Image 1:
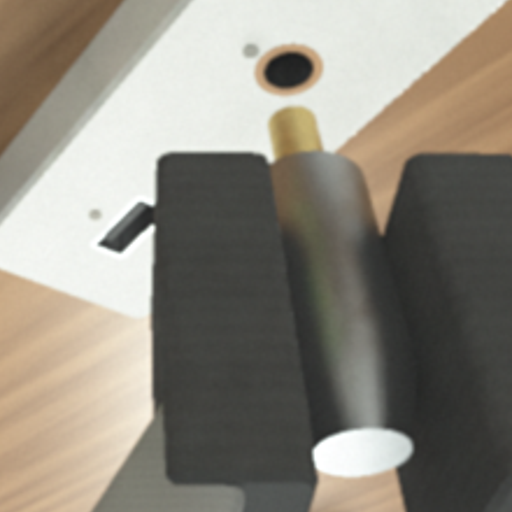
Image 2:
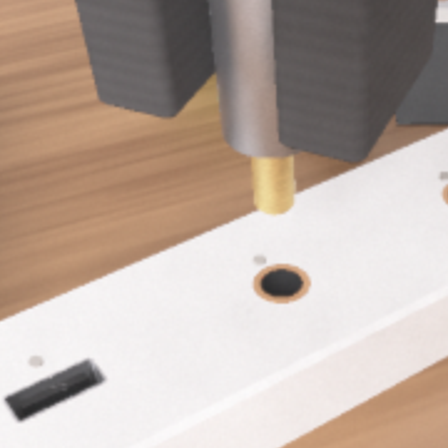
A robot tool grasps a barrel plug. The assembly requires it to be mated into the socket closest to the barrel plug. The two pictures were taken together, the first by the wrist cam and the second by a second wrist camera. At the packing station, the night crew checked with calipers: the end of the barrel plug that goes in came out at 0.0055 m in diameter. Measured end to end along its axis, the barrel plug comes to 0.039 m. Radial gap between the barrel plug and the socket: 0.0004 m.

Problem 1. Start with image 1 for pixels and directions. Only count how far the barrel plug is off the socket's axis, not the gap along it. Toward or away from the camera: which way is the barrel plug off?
Toward the camera

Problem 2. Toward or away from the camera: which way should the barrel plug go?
Away from the camera

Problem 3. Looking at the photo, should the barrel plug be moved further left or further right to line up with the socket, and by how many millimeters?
Further right, 1 mm

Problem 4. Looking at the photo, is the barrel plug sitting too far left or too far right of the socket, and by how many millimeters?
Too far left, 1 mm
